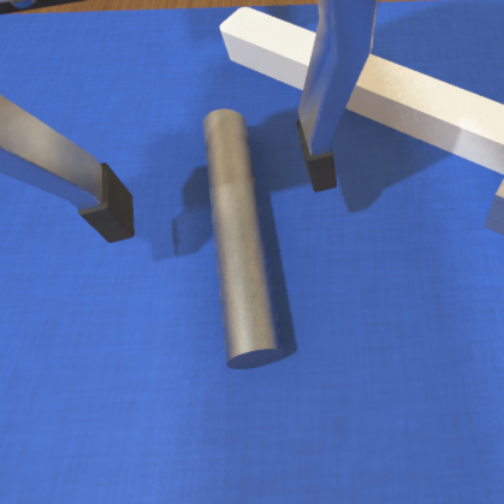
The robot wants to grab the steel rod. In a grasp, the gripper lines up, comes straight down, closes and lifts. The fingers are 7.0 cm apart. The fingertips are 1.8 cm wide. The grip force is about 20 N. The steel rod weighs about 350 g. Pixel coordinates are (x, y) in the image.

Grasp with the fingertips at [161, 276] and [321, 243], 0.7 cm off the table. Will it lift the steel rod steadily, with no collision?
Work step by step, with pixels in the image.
Way in: clear.
The fingers overlap it by 1.4 cm from their tips.
Width at the pads: 2.1 cm
Once gripped, the pads press on it head-on.
Weight: about 350 g
Center of mass: [238, 225], 1.6 cm horizontally from the middle of where it's gripped
The pads can hold that.
Answer: Yes.
